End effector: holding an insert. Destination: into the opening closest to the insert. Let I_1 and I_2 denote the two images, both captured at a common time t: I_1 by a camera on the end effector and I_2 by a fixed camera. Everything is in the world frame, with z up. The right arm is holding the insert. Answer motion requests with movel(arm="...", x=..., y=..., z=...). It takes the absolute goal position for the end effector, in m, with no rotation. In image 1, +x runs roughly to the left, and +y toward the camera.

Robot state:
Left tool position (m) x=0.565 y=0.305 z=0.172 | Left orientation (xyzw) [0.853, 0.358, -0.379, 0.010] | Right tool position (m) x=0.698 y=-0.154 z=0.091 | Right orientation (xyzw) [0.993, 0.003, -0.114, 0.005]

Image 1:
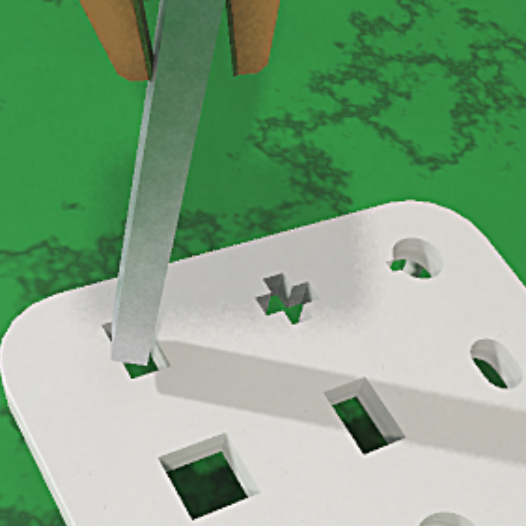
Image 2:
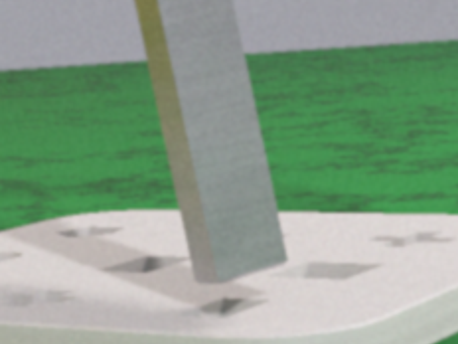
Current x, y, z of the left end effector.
x=0.565 y=0.305 z=0.172
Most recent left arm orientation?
[0.853, 0.358, -0.379, 0.010]
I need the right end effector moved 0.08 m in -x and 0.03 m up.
movel(arm="right", x=0.618, y=-0.154, z=0.121)
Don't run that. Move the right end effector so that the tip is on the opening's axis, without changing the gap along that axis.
movel(arm="right", x=0.697, y=-0.157, z=0.091)
